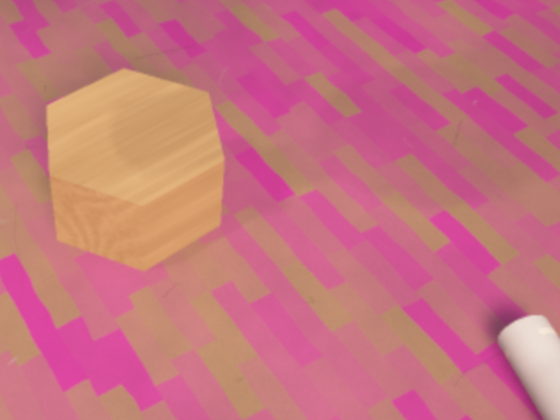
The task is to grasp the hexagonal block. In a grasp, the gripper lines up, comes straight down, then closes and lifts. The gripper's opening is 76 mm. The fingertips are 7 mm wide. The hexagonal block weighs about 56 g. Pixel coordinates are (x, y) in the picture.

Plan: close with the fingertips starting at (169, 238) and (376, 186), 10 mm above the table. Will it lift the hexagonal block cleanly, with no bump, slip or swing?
No
